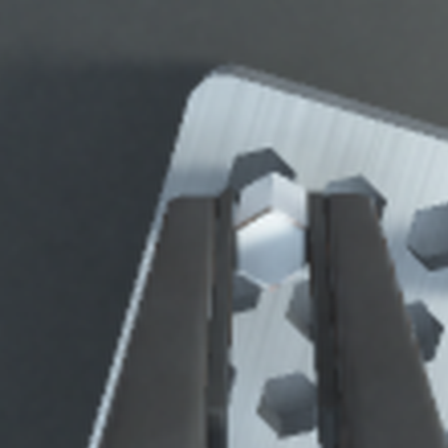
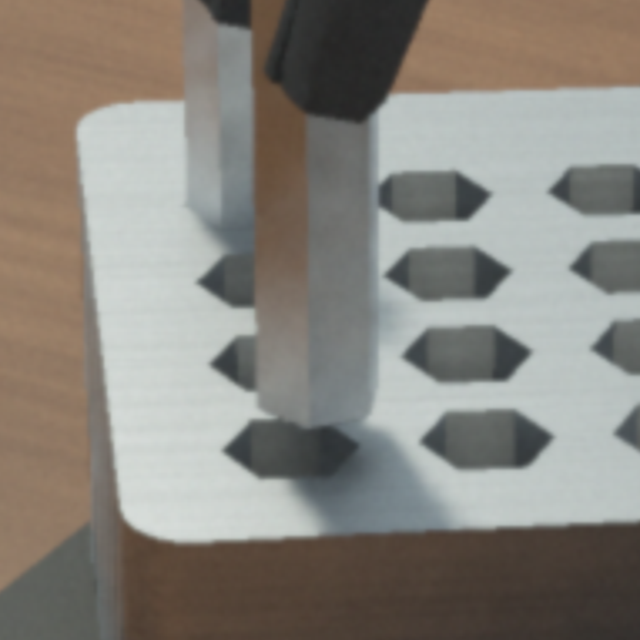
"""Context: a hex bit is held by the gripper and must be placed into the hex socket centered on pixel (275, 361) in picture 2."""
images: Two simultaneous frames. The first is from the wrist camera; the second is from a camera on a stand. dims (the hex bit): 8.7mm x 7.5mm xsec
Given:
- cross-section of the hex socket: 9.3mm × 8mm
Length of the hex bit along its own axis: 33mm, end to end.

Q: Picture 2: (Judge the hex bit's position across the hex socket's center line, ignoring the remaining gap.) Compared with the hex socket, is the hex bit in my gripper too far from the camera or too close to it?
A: It's too close to the camera.

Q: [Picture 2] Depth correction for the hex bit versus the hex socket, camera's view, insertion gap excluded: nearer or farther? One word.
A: farther

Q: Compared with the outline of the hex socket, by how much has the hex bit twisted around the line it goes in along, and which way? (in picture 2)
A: Anticlockwise, 17.2°.

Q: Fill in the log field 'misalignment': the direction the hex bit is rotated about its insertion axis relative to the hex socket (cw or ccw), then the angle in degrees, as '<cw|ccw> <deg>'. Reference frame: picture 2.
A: ccw 17.2

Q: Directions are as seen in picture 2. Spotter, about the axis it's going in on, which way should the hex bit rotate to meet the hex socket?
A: Clockwise

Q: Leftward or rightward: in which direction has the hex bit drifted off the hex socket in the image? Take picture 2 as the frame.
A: Rightward

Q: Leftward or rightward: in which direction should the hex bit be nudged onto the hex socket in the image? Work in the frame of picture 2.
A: Leftward

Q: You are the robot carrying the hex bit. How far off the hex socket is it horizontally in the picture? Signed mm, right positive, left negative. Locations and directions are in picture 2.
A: +2.8 mm
